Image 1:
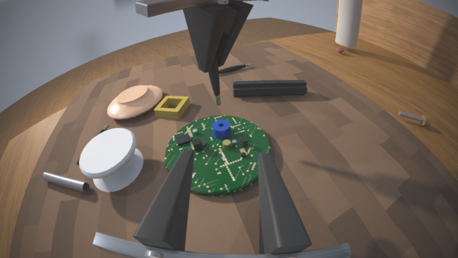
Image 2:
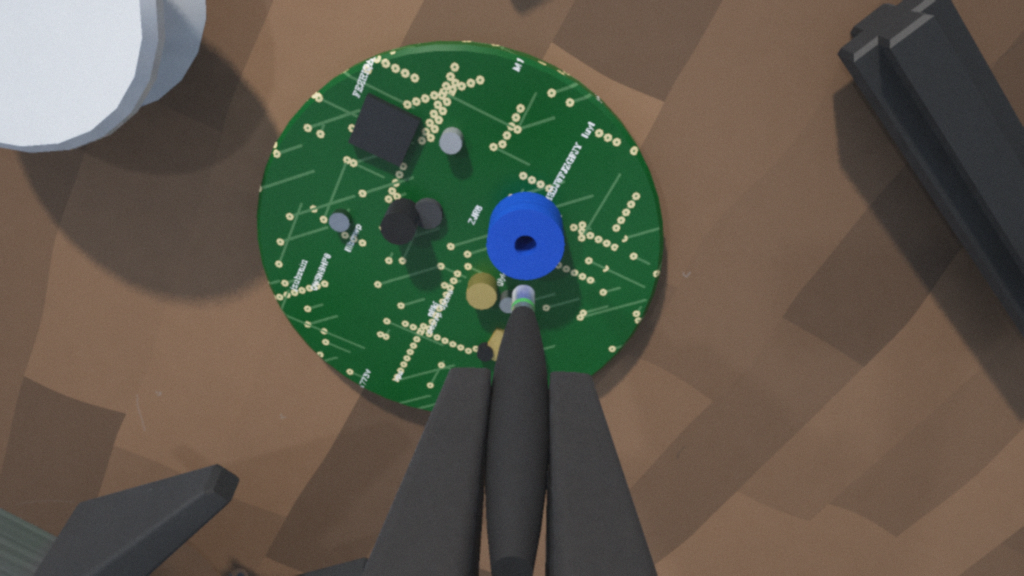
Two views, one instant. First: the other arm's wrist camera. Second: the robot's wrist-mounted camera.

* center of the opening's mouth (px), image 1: (221, 125)
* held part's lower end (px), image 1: (218, 104)
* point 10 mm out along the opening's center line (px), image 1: (220, 115)
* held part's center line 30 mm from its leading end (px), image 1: (212, 67)
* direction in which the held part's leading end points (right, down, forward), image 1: [0.13, 0.79, 0.60]
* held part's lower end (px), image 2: (523, 294)
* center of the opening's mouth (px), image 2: (525, 245)
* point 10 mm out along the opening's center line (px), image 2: (524, 268)
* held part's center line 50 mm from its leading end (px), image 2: (515, 494)
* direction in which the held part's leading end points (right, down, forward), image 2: [0.03, -0.42, 0.91]
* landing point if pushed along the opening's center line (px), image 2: (525, 244)
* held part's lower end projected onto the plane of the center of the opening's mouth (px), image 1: (221, 124)
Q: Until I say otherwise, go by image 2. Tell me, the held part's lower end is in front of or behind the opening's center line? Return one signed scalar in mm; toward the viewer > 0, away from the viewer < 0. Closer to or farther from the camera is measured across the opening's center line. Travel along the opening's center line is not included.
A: 0
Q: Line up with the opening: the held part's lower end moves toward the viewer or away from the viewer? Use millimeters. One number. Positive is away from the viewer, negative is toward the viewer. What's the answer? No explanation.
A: 0
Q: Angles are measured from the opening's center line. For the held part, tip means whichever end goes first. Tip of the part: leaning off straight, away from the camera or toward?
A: Away
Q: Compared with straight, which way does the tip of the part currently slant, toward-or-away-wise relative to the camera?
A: Away from the camera
